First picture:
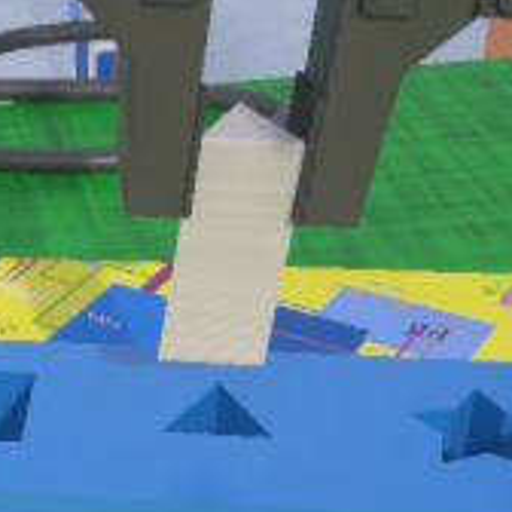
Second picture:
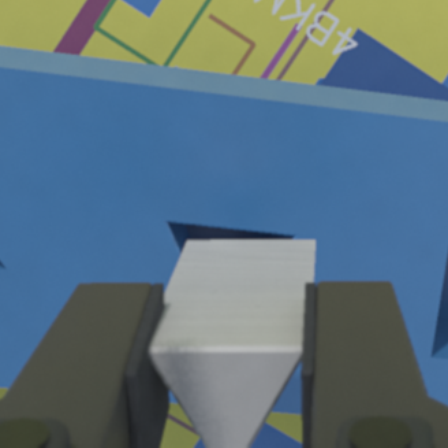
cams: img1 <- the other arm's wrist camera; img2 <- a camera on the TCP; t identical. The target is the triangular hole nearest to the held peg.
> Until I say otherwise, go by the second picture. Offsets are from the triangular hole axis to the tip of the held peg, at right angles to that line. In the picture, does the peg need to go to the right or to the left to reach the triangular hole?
It needs to go to the left.
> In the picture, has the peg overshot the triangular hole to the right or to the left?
It has overshot to the right.
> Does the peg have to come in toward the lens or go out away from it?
out
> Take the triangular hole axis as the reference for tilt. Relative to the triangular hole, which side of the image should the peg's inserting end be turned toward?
Left
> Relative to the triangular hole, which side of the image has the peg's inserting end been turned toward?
Right
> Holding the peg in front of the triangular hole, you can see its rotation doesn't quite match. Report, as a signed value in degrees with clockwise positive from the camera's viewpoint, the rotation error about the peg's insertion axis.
-9 degrees
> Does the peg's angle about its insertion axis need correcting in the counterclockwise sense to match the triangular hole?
No.
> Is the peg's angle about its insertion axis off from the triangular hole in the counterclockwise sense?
Yes.
